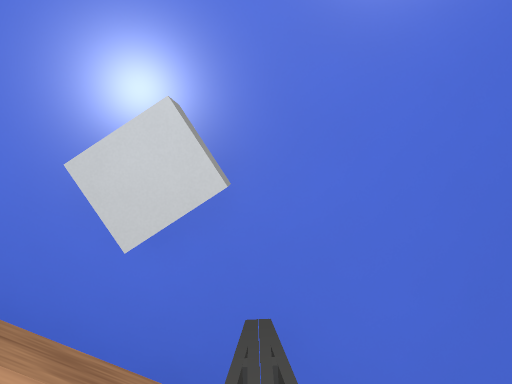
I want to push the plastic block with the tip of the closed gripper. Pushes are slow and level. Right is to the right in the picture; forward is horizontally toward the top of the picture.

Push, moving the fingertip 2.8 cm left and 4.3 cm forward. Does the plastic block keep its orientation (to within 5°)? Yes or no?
Yes

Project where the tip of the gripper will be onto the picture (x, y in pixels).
[174, 204]

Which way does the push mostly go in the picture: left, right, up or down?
up
